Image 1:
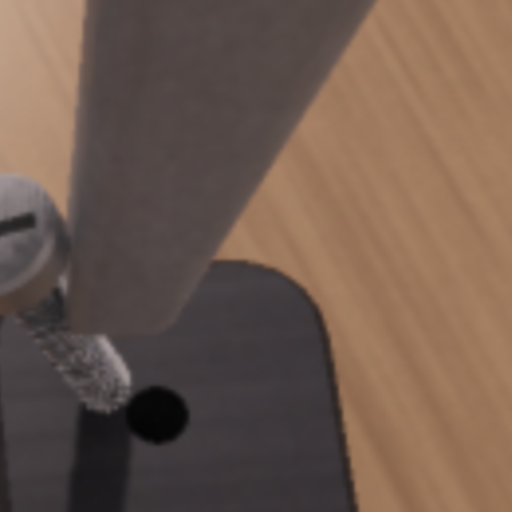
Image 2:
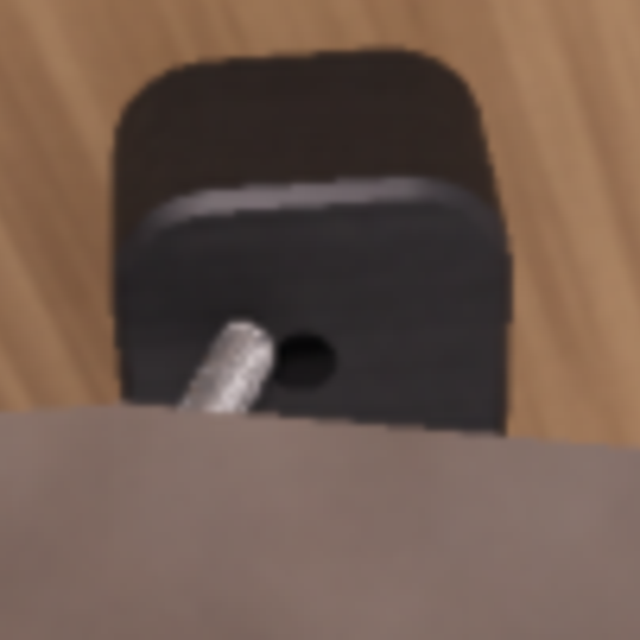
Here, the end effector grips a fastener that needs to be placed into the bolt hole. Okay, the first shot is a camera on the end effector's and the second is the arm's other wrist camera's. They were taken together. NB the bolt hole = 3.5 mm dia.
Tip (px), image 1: [106, 388]
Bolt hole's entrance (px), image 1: [157, 415]
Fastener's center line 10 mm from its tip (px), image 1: [52, 313]
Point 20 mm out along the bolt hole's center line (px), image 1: [220, 204]
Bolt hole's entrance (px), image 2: [302, 362]
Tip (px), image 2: [246, 347]
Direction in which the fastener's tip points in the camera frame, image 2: [0.35, -0.67, 0.65]
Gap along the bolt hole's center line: 1 mm
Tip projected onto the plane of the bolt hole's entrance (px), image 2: [246, 340]
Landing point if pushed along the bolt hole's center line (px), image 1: [105, 393]
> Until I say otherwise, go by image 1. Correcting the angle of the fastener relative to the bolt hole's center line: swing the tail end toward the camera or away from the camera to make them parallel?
Away
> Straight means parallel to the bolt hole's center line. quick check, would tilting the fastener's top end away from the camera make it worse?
no
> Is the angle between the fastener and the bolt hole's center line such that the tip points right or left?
Right
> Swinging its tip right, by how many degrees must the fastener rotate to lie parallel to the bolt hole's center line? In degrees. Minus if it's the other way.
-19
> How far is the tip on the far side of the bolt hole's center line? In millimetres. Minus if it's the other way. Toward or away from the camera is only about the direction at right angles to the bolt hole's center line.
1
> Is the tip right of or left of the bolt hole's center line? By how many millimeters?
3 mm left
